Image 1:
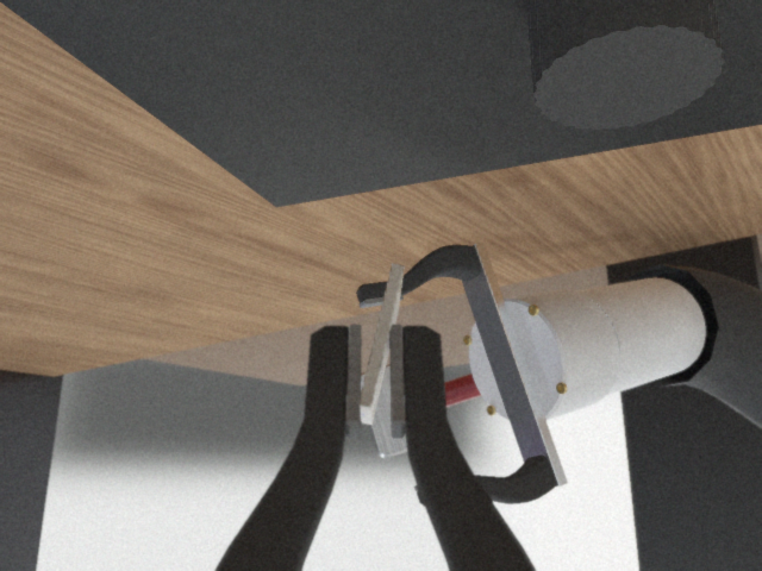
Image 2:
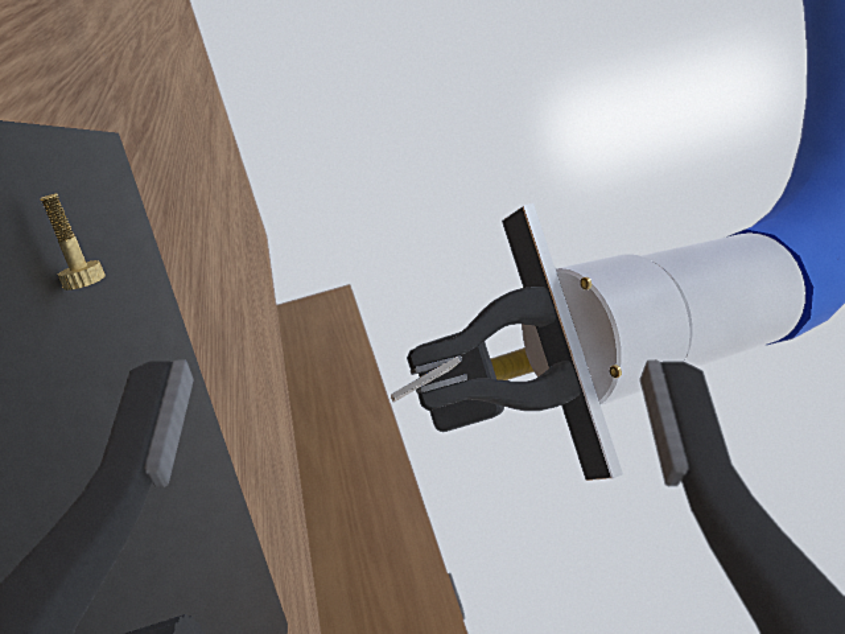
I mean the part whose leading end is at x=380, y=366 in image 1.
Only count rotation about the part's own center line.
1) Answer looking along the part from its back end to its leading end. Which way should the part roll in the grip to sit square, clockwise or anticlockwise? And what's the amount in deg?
anticlockwise, 13°

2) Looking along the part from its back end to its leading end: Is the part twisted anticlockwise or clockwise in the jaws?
clockwise

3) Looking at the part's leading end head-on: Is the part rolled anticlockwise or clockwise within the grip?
anticlockwise

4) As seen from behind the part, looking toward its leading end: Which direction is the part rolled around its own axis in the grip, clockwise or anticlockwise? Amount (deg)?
clockwise, 13°
